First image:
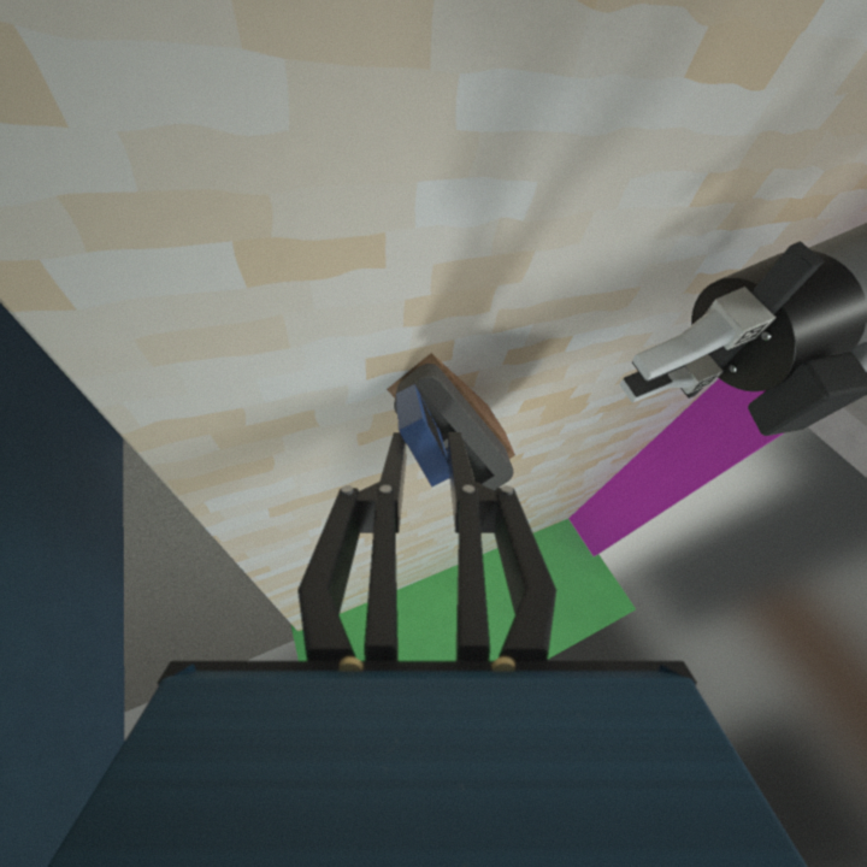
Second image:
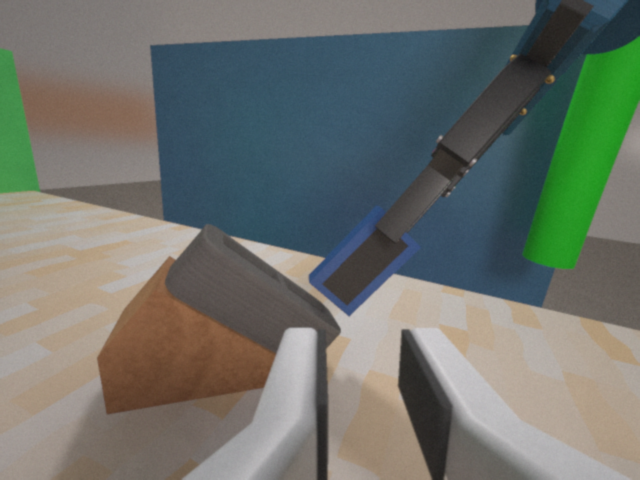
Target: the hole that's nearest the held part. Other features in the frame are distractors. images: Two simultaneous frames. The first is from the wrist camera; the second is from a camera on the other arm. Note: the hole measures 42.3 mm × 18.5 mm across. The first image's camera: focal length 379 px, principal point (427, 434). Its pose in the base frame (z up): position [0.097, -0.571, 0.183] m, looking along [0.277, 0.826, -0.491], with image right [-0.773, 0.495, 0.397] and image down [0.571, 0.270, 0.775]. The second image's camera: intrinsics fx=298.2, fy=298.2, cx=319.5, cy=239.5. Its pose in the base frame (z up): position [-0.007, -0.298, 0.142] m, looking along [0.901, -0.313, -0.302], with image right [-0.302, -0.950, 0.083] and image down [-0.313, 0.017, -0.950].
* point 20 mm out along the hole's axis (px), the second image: (327, 276)
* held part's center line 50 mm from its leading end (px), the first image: (424, 441)

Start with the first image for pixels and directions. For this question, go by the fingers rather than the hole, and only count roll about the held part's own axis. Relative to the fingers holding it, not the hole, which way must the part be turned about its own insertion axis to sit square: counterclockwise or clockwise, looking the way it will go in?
Clockwise

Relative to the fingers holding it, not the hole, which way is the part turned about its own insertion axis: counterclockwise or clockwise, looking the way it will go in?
Counterclockwise

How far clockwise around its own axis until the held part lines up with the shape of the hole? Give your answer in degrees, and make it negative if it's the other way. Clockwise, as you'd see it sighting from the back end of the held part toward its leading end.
-13

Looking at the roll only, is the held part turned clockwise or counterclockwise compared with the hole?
clockwise
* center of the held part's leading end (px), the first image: (418, 412)
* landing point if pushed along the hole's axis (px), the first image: (418, 407)
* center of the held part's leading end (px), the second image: (328, 295)

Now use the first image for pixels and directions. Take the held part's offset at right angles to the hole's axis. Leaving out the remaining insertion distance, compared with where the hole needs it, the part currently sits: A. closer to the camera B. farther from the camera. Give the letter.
A
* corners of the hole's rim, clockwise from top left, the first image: (398, 404), (419, 388), (457, 432), (436, 446)
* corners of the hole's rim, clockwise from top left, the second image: (281, 275), (325, 306), (333, 320), (287, 288)
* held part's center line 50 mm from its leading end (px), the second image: (380, 244)

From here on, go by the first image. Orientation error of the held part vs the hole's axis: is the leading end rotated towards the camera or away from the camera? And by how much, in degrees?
away, 4°

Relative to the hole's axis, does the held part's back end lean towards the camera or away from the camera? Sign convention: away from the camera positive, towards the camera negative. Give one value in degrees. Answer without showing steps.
-4
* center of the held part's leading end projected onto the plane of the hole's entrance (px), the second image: (319, 306)
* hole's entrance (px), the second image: (307, 298)
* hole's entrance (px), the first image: (428, 418)
